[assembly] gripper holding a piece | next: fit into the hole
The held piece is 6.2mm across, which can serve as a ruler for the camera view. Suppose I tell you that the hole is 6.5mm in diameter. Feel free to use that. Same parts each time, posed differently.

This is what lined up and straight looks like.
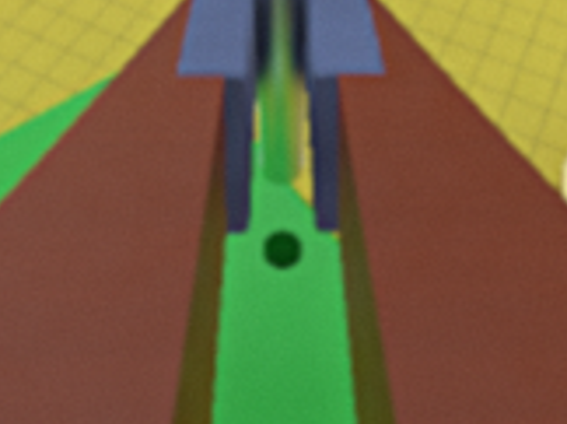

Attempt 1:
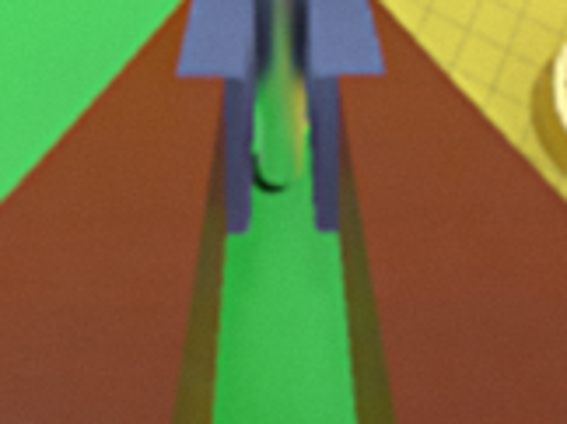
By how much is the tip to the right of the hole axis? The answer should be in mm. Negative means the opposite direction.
1.1
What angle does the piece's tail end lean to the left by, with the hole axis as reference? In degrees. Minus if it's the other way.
7
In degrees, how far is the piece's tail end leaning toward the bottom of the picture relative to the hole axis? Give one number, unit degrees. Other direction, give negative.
-20
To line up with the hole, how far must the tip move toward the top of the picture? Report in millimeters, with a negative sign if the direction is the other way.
0.2
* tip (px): (281, 165)
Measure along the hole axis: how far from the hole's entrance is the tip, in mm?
Unclear when looking along the axis: probably 0 to 8 mm. A look from the side would help.

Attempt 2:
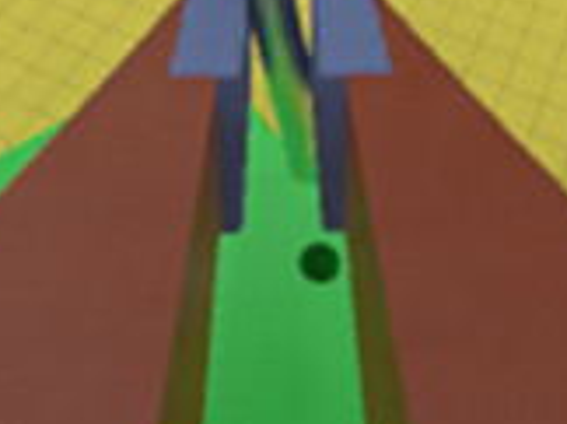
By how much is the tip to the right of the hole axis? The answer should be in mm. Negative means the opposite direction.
-1.8
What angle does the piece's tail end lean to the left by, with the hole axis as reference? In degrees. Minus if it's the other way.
9
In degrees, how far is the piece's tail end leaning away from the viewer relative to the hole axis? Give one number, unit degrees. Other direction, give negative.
-1
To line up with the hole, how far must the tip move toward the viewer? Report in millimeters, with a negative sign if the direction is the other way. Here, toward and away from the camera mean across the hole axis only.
4.1
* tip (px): (310, 164)
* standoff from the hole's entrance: 18.7 mm

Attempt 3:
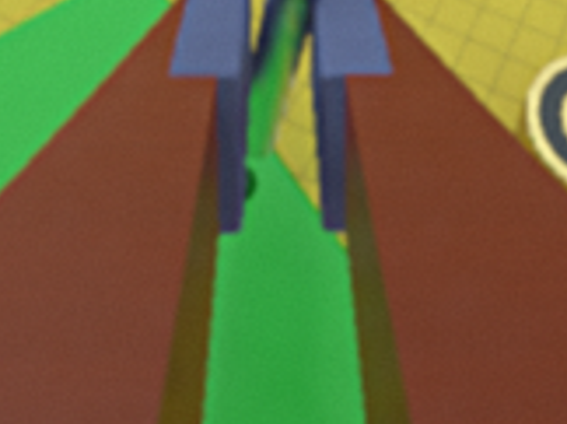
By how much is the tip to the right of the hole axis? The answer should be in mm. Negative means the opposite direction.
3.4
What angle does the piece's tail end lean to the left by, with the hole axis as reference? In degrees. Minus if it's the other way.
-8
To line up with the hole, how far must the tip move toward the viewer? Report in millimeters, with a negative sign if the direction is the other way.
0.5
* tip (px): (255, 138)
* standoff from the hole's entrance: 14.5 mm

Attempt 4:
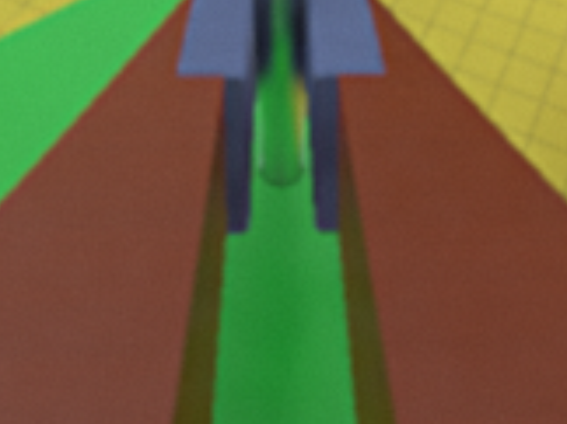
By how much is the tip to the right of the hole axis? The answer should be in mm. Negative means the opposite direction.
0.0
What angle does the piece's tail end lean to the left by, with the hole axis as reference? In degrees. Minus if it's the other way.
0
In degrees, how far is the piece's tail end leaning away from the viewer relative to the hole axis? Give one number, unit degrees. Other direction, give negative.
0
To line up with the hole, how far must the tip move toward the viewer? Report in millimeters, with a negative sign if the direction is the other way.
0.0
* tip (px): (281, 165)
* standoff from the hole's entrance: 0.2 mm

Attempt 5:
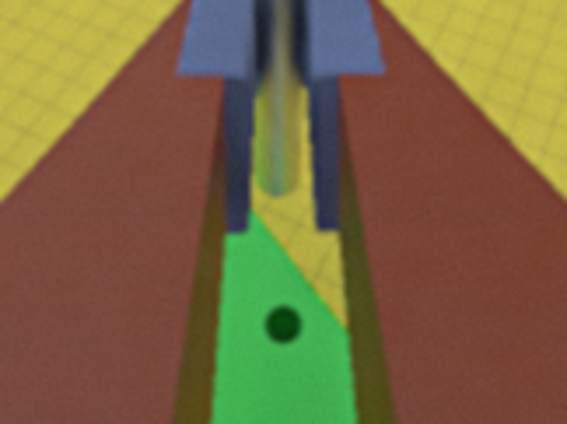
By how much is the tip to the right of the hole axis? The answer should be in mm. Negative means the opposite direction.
-0.8
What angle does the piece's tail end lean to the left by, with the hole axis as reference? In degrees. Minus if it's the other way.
-1
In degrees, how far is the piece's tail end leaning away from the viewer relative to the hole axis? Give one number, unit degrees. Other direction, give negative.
5
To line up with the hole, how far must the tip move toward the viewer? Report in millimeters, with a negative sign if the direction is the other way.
-1.7
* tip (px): (277, 178)
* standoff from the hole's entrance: 43.3 mm

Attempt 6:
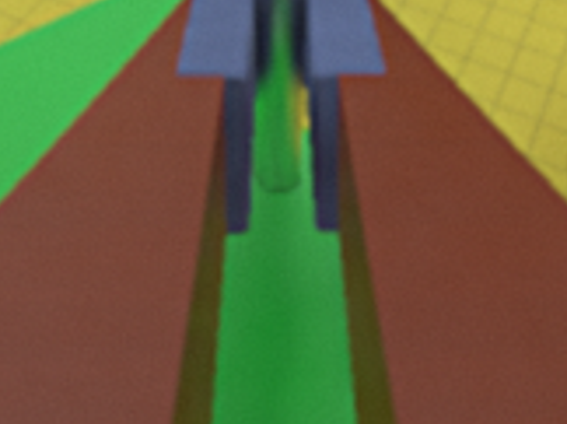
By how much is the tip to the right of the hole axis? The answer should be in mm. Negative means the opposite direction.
0.0
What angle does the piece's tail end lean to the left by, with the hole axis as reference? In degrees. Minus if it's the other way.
0
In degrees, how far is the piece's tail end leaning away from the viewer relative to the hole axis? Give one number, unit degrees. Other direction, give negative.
0
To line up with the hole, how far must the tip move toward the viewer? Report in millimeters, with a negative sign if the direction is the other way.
-0.1
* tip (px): (278, 172)
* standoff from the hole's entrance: 0.3 mm

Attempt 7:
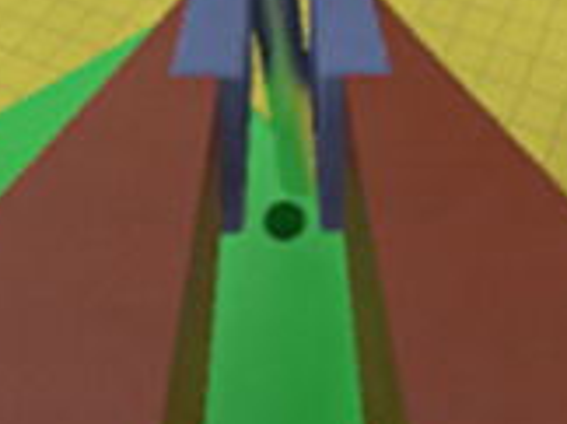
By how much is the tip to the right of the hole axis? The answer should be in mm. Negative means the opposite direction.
3.2
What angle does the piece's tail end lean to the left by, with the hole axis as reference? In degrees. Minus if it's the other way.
1
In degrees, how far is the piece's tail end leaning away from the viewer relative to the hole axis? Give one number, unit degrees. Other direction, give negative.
6
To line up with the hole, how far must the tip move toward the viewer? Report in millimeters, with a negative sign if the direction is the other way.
0.0
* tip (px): (301, 178)
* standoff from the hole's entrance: 9.4 mm
